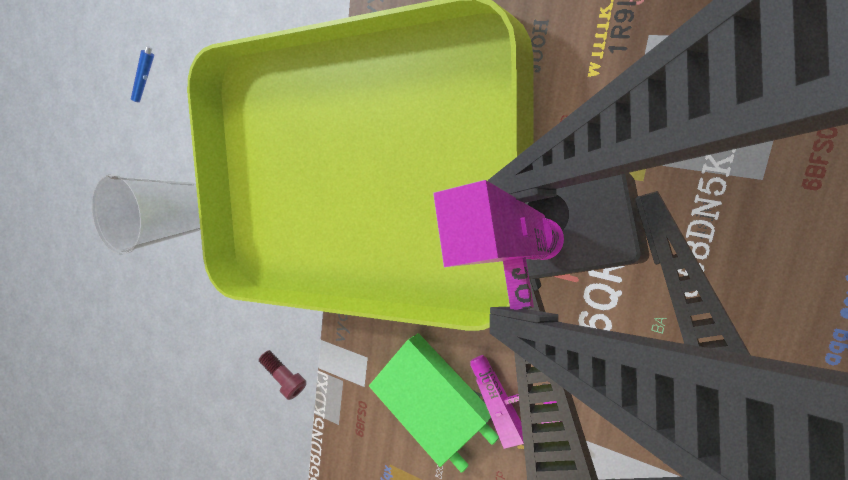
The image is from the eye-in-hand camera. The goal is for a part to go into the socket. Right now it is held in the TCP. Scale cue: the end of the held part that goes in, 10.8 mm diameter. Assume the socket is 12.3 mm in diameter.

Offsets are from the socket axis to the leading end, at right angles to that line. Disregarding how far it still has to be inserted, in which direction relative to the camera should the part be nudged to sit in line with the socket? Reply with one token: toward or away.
away

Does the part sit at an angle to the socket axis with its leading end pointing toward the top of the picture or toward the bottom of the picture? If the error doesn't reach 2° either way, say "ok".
ok

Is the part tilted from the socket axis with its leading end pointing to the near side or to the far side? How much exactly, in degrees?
far side, 1°
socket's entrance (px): [546, 215]
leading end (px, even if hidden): [545, 239]
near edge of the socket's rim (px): [568, 219]
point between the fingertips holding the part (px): [498, 256]
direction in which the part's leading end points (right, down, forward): [0.46, 0.05, 0.88]
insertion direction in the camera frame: [0.48, 0.03, 0.88]
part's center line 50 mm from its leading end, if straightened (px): [470, 229]
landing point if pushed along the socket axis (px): [547, 239]
